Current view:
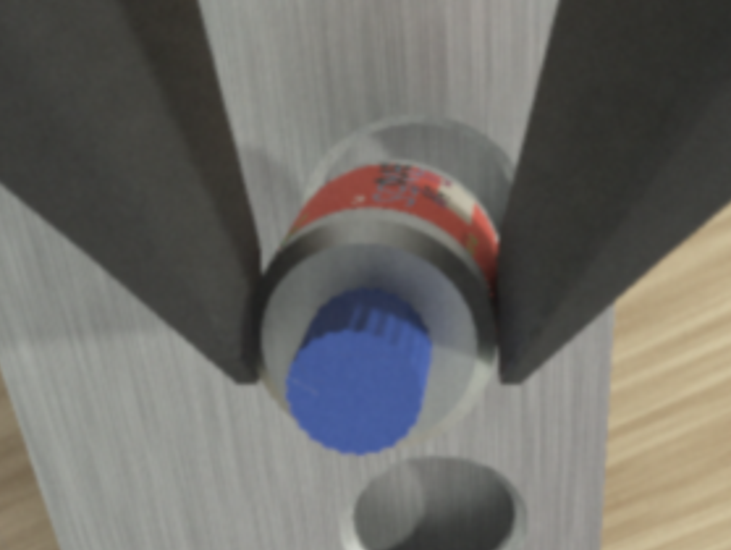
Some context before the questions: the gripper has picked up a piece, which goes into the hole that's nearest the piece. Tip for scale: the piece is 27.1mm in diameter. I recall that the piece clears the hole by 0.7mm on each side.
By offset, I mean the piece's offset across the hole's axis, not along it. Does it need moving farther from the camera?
Yes.
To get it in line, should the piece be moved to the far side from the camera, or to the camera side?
To the far side from the camera, 3.6 mm.
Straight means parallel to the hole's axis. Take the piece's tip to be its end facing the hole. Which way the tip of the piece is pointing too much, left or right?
It points too much to the right.
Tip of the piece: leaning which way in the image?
Right
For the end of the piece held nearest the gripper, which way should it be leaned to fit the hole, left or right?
right
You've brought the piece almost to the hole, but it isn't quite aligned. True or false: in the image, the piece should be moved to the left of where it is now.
False
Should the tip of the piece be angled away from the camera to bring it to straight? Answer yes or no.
no
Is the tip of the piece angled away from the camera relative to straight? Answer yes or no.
yes
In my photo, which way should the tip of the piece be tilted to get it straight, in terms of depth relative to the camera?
Toward the camera
